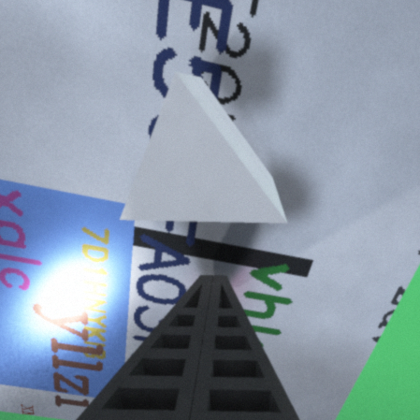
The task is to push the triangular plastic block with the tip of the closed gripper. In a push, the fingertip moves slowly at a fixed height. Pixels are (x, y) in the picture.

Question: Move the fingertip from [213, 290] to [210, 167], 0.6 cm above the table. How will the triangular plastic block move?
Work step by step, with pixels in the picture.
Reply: In the picture, it goes mostly up.
The center of mass is at [205, 158]. Projected to the push's height, it's at [210, 149].
The push's line passes through the center of mass.
Pushing up, through the center of mass, slides it with almost no turn.
Answer: It slides along with almost no turn.
